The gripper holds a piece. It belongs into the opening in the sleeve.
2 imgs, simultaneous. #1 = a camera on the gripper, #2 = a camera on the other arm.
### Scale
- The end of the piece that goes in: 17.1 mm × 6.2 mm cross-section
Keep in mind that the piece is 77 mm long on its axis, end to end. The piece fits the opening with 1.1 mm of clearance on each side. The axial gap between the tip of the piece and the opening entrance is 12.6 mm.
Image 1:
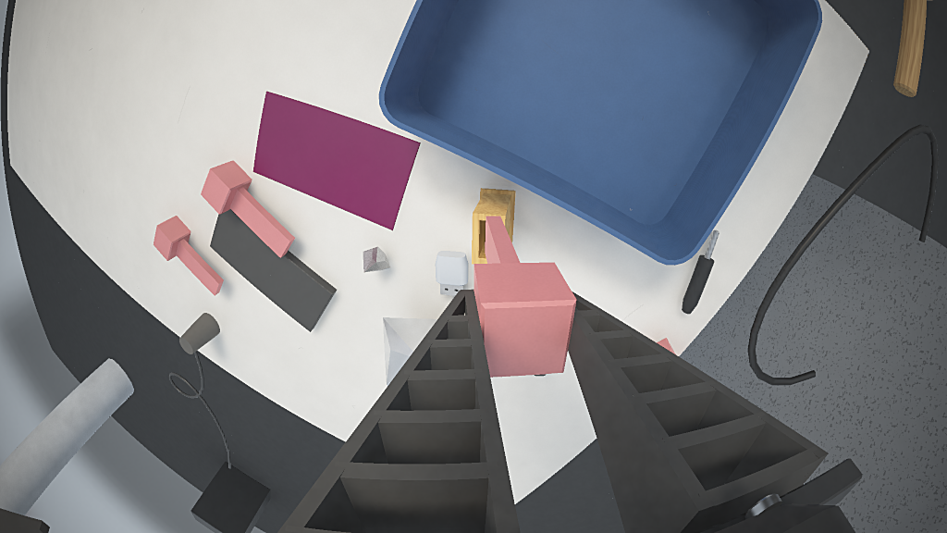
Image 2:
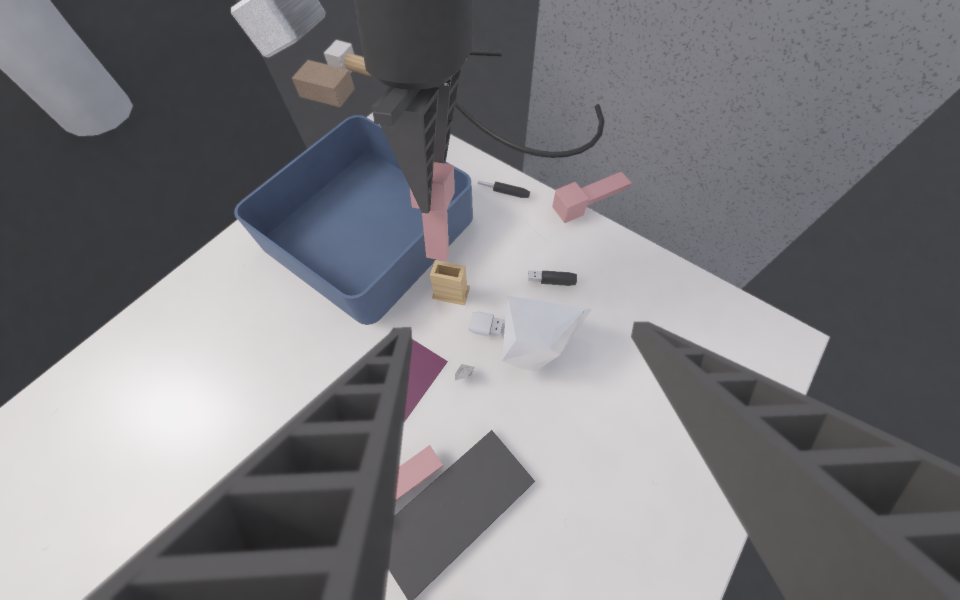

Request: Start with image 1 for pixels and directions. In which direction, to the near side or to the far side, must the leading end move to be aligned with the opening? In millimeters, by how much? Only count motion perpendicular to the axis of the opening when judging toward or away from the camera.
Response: Far side, 9 mm
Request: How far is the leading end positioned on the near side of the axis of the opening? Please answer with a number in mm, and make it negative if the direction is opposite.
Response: 9
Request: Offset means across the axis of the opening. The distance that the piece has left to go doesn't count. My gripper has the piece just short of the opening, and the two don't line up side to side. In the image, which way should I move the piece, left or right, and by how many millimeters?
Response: Left, 1 mm
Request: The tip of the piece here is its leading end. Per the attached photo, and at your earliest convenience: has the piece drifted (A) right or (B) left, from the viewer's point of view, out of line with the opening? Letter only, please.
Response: A
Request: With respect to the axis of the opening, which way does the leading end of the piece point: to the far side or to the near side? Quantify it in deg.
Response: Far side, 5 deg
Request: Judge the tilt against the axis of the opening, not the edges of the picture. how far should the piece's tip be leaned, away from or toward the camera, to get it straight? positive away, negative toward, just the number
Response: -5°
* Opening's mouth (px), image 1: [487, 240]
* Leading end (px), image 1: [492, 234]
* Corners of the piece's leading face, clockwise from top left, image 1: [485, 216], [500, 216], [499, 252], [485, 253]
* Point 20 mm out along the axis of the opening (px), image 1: [481, 258]
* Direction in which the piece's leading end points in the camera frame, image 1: [-0.07, -0.43, 0.90]
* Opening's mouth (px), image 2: [447, 270]
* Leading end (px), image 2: [437, 256]
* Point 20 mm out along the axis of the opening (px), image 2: [445, 257]
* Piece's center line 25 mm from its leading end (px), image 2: [436, 232]
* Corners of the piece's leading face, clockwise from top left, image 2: [428, 252], [449, 255], [447, 261], [426, 257]
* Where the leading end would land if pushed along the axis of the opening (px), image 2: [439, 265]
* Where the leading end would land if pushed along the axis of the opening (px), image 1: [496, 225]
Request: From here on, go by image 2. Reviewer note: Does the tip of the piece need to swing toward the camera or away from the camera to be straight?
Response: The tip needs to swing 13° away from the camera.
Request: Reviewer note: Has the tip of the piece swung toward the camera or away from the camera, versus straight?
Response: The tip has swung 13° toward the camera.
